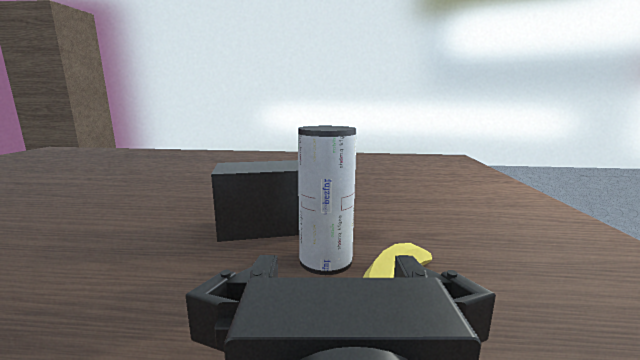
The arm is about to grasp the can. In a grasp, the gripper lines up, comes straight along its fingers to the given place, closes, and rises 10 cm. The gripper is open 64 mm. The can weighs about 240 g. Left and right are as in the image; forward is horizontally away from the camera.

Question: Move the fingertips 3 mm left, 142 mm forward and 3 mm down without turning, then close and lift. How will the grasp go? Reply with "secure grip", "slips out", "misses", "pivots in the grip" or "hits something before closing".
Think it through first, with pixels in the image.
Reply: Open fingertips: (293, 197) and (357, 197)
Their height above the table: 64 mm
Way in: clear.
The fingers overlap it by 39 mm from their tips.
Width at the pads: 52 mm
Once gripped, the pads press on it head-on.
Weight: about 240 g
Center of mass: (326, 198)
The pads can hold that.
Answer: secure grip
